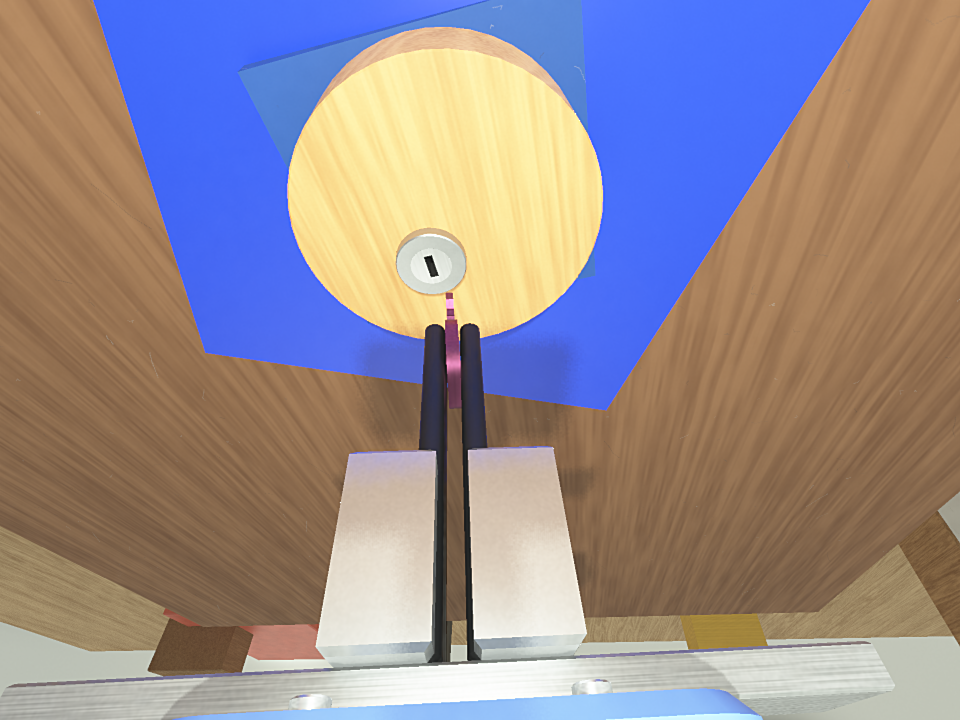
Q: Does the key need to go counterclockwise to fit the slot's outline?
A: Yes
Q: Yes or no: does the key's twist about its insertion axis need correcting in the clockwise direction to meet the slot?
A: No
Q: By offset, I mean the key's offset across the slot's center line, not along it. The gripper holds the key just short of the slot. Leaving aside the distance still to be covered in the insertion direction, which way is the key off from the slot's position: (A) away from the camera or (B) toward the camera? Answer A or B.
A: B
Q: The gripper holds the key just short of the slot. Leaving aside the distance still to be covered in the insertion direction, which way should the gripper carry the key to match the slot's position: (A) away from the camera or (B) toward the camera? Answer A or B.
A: A
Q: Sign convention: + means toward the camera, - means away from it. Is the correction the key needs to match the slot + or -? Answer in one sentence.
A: The correction is -.
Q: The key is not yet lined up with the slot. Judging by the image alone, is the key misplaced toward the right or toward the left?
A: Toward the right
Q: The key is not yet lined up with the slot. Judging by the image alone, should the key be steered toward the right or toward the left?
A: Toward the left
